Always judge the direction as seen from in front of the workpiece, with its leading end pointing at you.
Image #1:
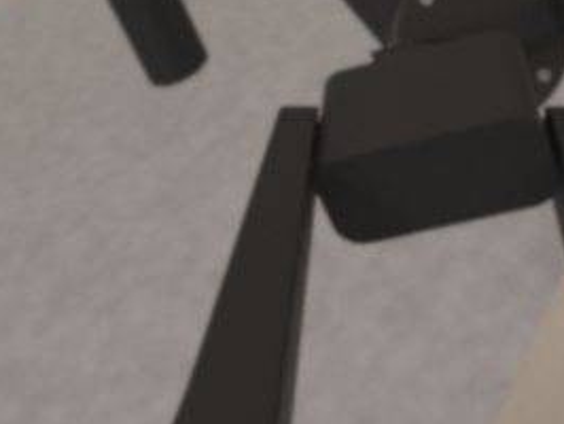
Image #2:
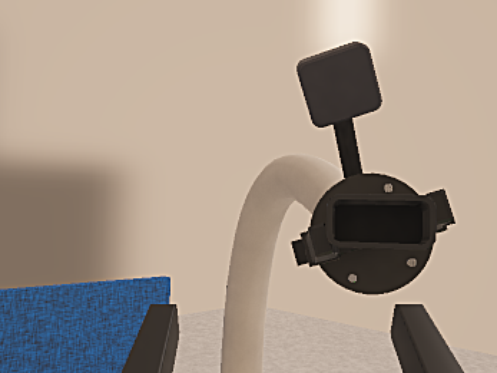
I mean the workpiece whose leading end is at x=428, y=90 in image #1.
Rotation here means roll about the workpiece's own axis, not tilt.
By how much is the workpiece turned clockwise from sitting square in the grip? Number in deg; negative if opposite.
18
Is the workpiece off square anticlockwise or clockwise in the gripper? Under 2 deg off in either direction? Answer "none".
clockwise
